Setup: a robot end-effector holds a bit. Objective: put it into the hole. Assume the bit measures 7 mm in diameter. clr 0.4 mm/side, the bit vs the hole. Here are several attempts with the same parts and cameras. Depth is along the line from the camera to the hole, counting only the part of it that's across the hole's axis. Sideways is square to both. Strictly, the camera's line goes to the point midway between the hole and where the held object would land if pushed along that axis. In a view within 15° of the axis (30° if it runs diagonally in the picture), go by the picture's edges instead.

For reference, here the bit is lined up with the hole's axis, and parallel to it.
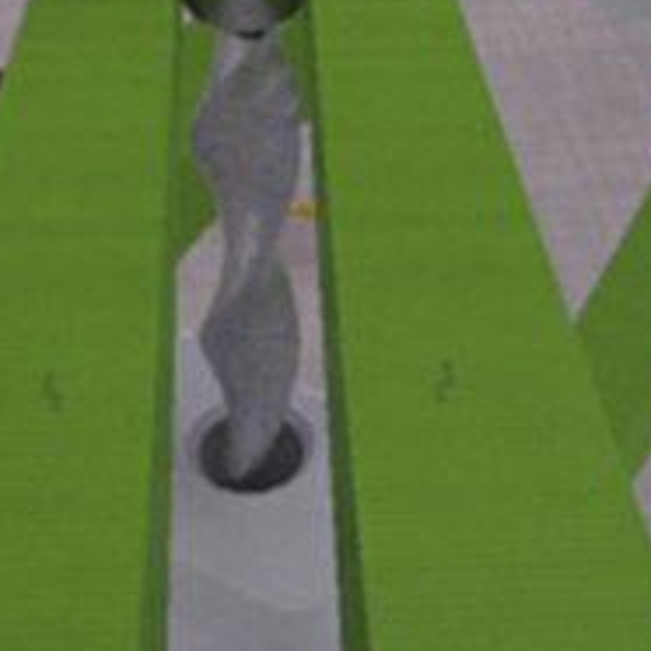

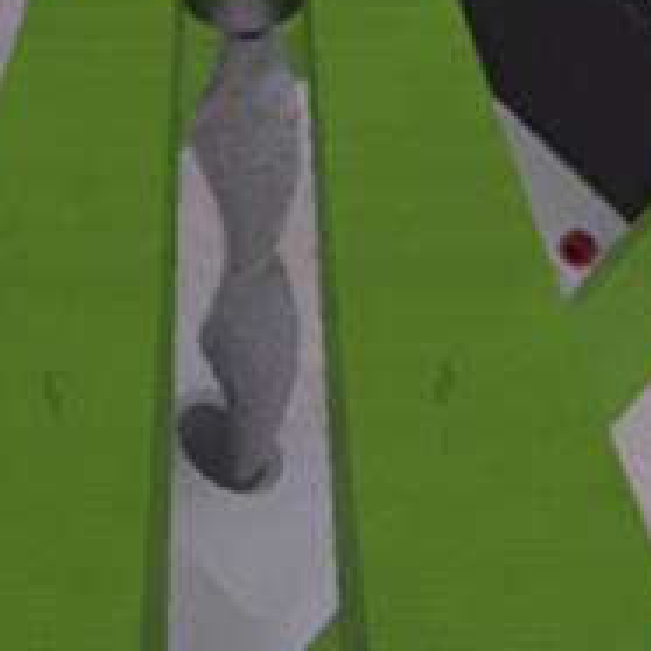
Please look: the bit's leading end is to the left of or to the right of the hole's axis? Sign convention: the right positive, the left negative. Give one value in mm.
1
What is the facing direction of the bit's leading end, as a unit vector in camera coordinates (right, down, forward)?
[-0.03, 0.80, 0.61]
